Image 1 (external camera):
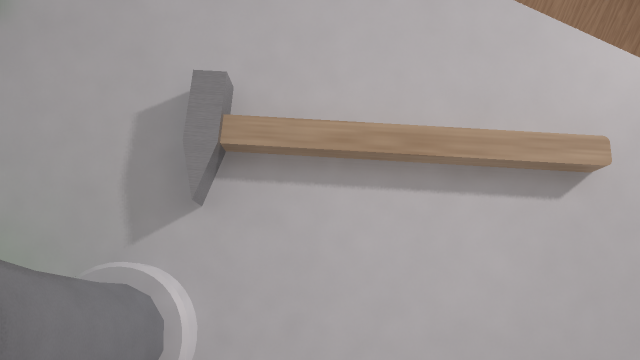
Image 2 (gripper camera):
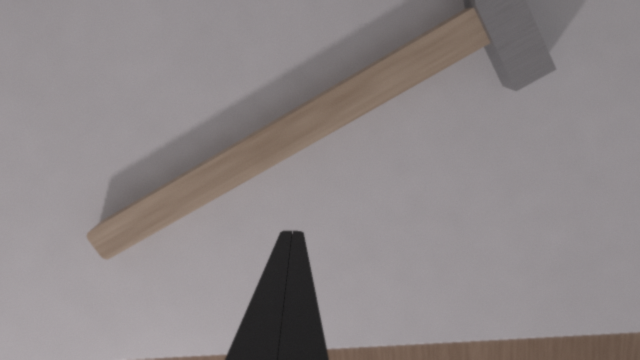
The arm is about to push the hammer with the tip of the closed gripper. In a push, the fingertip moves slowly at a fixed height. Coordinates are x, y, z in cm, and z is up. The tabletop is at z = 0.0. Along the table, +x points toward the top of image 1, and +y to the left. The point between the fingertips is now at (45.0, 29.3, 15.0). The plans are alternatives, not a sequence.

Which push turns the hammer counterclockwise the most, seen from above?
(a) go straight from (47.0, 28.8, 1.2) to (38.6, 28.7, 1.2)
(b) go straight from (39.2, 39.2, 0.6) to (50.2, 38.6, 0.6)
(b)
